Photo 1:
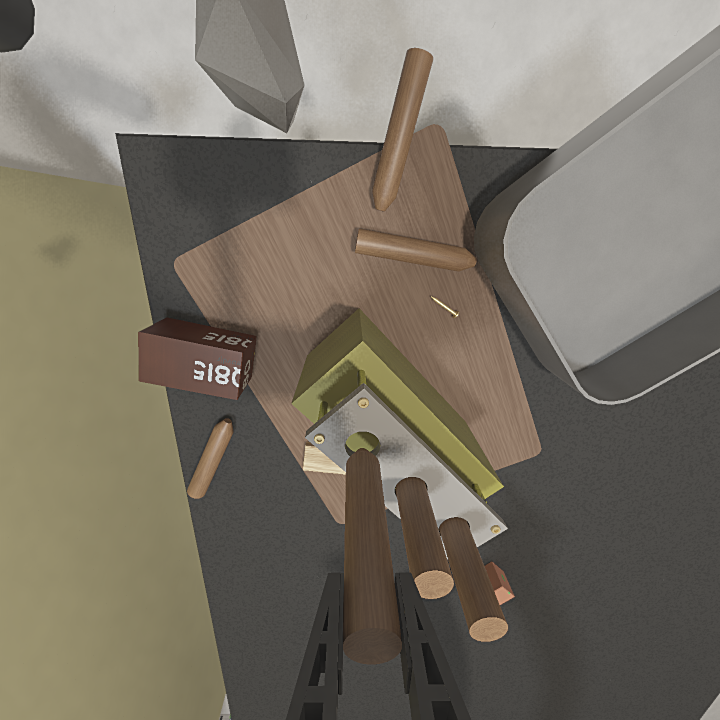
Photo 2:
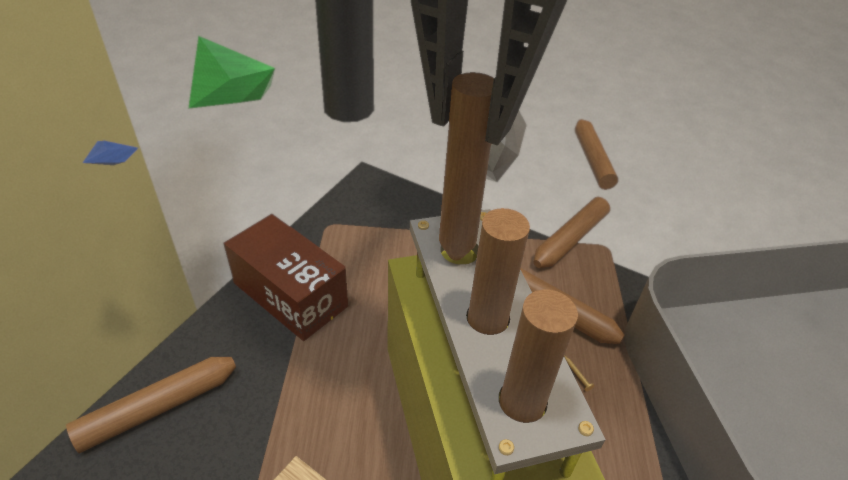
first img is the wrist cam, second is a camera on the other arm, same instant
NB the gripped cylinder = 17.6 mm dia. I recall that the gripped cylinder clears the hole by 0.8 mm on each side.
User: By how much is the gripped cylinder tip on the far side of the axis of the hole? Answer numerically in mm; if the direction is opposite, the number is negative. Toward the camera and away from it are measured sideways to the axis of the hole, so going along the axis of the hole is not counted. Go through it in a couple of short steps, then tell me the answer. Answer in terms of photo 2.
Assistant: Photo 2: tip at (455, 255), hole at (460, 250)
Photo 1: tip at (362, 453), hole at (362, 446)
Let g be the gap along the axis, d the offset away from photo 2's camera, and s the offset to the right in photo 2
s ≈ -1.7 mm
In photo 2 it looks -2.7 mm out along the axis: 0.71 g + 0.71 d = -2.7
In photo 1 it looks 3.5 mm out along the axis: 0.59 g - 0.77 d - 0.25 s = 3.5
Solving: g = 0.1 mm, d = -3.9 mm
=> -3.9
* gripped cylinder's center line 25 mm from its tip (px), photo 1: (363, 486)
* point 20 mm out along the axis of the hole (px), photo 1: (364, 471)
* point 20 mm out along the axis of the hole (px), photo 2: (464, 219)
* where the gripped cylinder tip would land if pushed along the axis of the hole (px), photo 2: (455, 255)
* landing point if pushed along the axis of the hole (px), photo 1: (362, 452)

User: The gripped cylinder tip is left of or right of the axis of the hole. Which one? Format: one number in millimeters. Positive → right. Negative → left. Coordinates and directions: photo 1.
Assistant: -0.5
